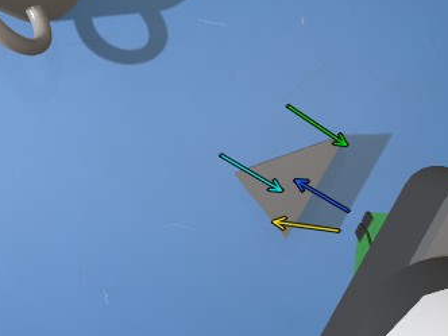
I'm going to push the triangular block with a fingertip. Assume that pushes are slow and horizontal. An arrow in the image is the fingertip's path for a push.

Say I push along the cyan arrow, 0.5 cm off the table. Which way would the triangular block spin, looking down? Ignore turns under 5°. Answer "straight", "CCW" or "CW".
CCW
